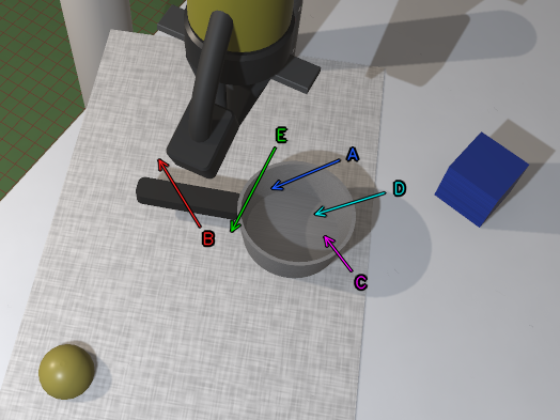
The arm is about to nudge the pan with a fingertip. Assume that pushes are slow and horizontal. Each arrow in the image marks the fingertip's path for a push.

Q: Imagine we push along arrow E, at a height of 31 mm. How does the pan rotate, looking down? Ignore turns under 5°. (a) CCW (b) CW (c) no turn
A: a
